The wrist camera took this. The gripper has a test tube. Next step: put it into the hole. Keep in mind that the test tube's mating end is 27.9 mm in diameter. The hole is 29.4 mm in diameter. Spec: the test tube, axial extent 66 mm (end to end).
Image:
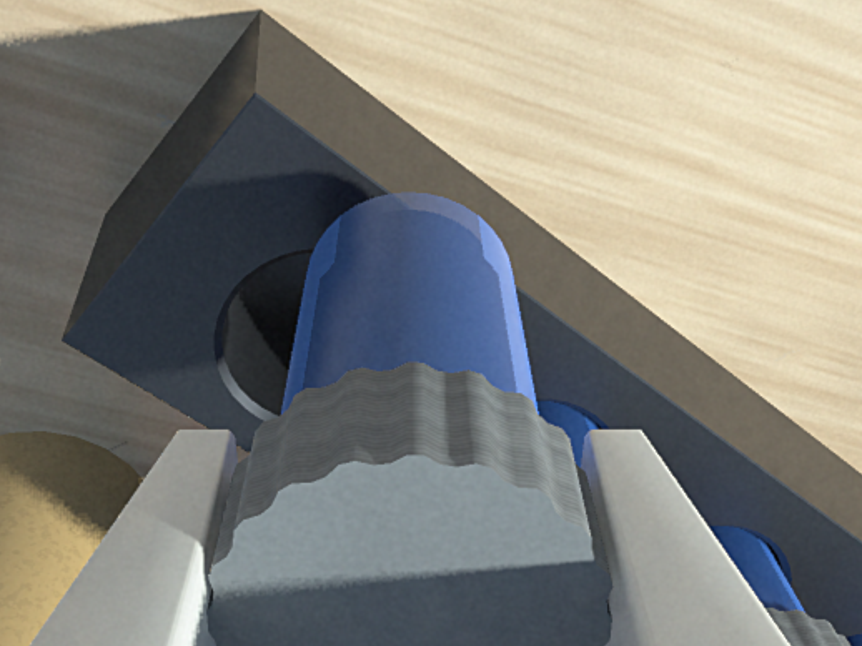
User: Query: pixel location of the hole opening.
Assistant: (321, 345)
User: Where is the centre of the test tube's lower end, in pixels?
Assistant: (409, 285)
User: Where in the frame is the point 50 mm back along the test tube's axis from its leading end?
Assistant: (409, 512)
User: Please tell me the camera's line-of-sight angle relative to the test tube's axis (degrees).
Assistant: 26°
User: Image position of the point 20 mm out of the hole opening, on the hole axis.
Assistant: (325, 418)
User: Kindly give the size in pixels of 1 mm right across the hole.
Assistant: 6.7
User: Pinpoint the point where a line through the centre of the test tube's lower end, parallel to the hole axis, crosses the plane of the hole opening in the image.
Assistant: (402, 250)
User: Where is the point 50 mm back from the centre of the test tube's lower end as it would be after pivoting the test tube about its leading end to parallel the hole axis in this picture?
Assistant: (459, 514)
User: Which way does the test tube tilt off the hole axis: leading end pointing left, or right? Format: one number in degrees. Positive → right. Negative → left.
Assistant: 5
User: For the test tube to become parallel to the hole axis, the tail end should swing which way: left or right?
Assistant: right
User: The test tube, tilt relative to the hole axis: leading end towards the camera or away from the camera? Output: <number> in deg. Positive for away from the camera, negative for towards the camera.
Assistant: 1
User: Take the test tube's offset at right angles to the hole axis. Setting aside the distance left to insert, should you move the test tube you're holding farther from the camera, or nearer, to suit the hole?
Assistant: Farther
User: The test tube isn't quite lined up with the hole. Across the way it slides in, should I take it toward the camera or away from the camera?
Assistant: away
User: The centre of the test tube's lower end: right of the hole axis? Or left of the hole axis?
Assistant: right
